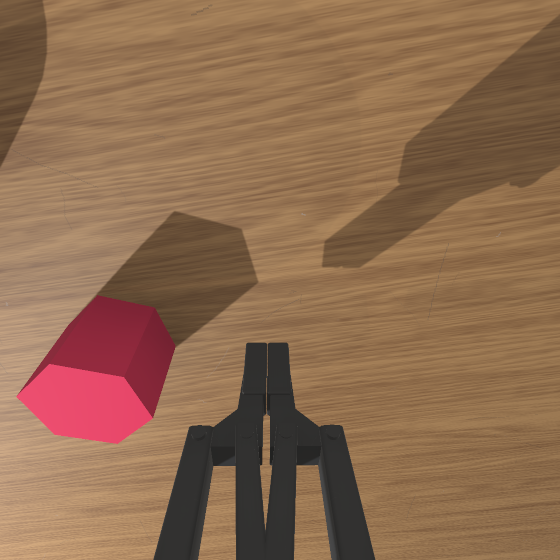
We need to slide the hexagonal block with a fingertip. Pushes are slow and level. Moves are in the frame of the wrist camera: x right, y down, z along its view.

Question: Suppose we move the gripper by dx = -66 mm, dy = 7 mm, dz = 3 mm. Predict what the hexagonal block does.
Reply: It slides, and turns counterclockwise by about 10° (seen from above).

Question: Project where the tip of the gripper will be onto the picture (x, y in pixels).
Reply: (117, 367)

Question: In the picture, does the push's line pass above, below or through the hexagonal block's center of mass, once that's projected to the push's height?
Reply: Above it
